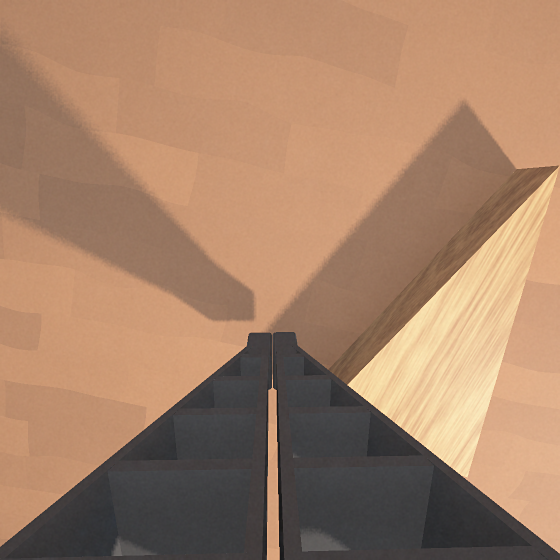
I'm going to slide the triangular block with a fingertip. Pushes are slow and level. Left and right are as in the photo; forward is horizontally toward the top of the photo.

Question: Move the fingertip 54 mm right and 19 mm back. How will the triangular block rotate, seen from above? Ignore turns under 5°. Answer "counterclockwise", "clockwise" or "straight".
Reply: counterclockwise

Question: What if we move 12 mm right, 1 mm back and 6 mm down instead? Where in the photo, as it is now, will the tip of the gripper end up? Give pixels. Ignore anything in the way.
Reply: [304, 342]

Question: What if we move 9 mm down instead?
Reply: [272, 336]
